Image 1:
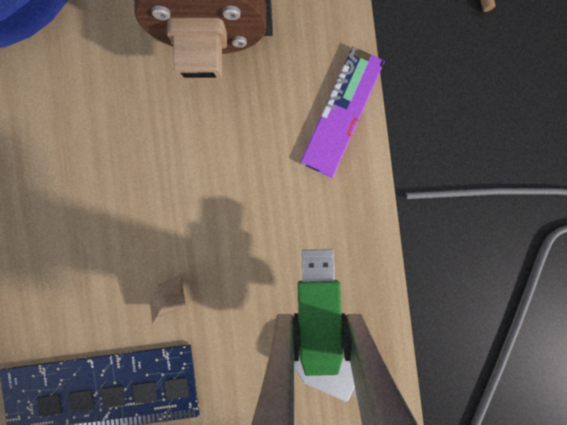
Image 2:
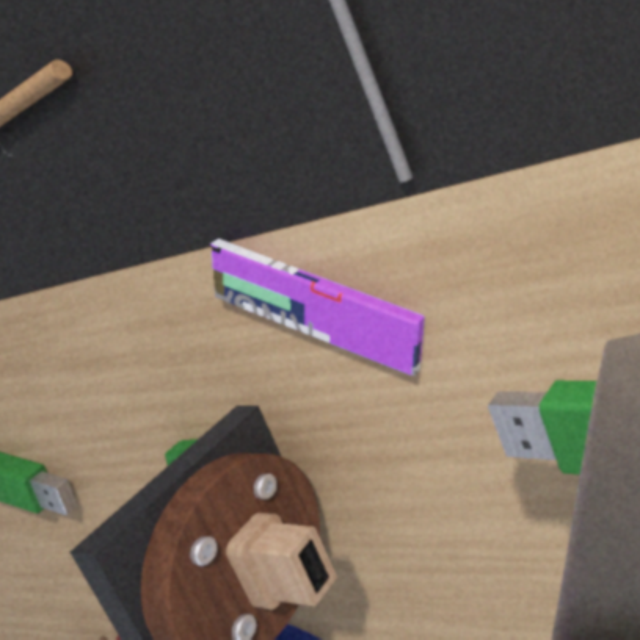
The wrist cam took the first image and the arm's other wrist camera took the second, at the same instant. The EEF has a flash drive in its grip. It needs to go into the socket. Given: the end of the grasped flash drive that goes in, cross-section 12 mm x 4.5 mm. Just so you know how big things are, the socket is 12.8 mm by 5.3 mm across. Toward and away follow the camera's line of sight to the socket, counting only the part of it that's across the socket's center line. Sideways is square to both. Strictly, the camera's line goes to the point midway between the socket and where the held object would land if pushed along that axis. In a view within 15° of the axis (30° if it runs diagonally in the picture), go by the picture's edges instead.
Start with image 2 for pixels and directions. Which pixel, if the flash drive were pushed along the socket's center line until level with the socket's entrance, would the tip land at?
[240, 417]
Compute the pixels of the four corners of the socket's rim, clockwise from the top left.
[311, 537], [329, 577], [316, 595], [297, 554]
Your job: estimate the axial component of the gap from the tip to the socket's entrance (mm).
67 mm
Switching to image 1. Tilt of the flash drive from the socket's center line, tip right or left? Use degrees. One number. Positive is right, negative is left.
-0.7
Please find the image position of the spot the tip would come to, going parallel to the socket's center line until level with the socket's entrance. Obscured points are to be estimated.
[315, 73]
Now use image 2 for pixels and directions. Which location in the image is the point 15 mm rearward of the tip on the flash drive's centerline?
[572, 427]
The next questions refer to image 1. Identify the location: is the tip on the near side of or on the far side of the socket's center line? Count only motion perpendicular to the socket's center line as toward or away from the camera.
Near side
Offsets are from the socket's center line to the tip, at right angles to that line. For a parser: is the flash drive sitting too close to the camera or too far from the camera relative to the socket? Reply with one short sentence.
It is too close to the camera.
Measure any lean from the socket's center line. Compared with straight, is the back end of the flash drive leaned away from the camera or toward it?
Toward the camera
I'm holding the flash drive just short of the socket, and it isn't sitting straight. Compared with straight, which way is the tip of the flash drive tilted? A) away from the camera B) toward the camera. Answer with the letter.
A
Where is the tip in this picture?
[317, 249]
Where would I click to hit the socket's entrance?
[198, 75]
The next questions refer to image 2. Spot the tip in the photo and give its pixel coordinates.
[501, 423]
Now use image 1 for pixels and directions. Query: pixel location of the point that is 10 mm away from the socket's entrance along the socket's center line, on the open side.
[198, 101]
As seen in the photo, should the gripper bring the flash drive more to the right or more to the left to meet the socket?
It should bring it more to the left.
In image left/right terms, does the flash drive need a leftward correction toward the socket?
Yes
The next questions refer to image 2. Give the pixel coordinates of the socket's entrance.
[314, 566]
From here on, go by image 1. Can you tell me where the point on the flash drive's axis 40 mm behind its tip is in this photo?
[320, 356]
